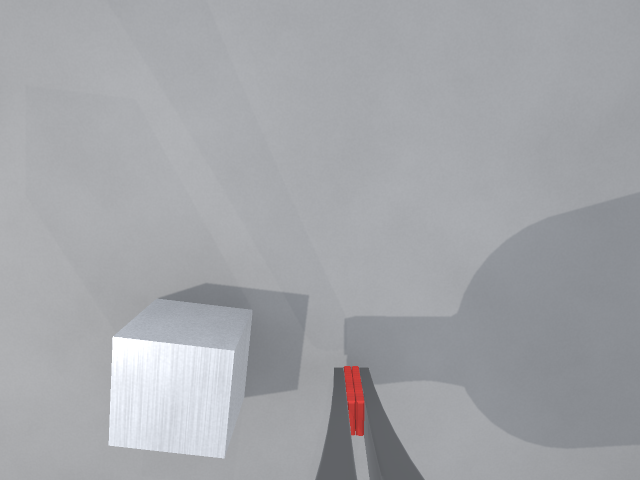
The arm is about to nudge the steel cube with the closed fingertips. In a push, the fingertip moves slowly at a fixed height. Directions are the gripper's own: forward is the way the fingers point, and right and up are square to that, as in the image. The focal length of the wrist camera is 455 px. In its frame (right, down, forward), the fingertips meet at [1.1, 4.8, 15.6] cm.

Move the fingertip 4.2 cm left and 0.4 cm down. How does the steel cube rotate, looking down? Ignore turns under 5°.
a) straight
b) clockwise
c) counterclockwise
b

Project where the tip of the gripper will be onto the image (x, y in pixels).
[229, 390]

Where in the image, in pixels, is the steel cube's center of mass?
[187, 371]
